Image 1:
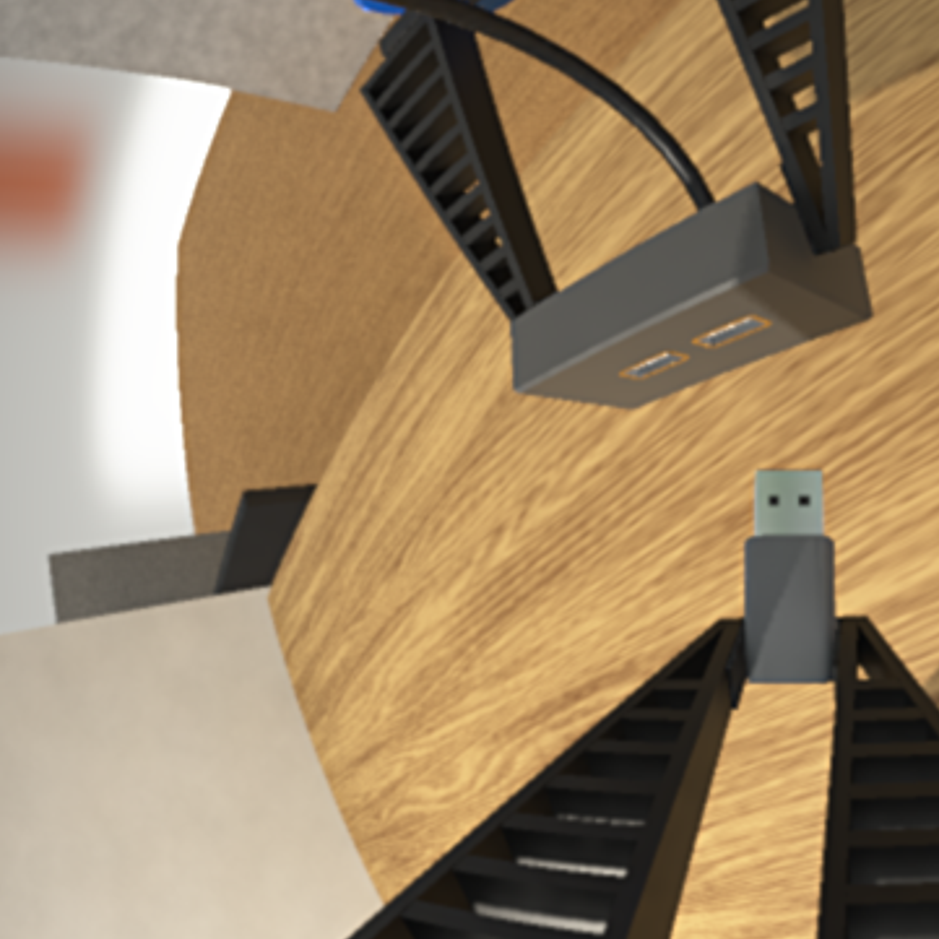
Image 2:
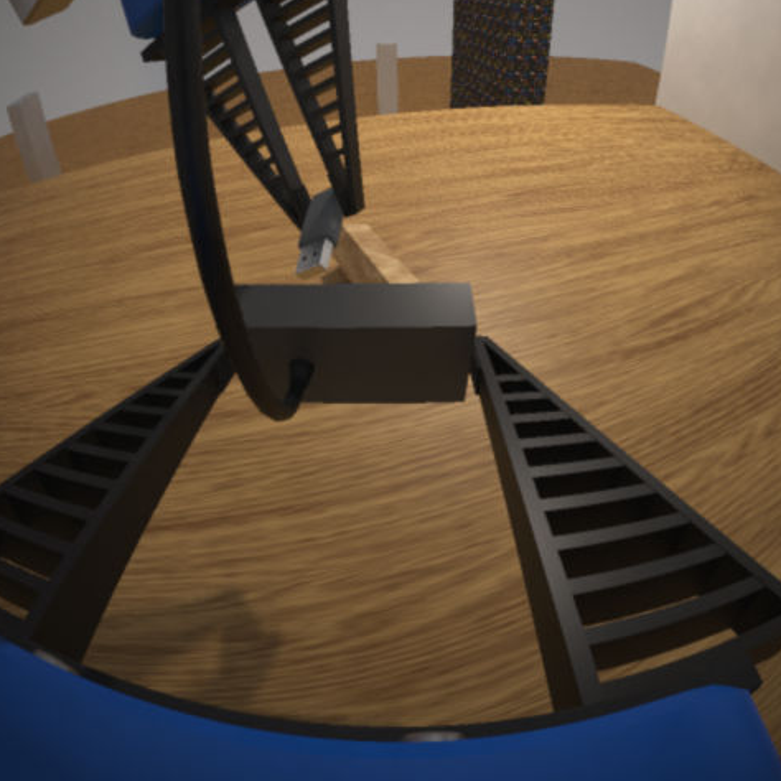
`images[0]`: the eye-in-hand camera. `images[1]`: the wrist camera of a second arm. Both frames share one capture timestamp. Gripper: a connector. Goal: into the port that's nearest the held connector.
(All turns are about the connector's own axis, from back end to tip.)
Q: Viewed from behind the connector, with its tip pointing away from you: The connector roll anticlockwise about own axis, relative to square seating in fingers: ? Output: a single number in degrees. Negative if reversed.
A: -5
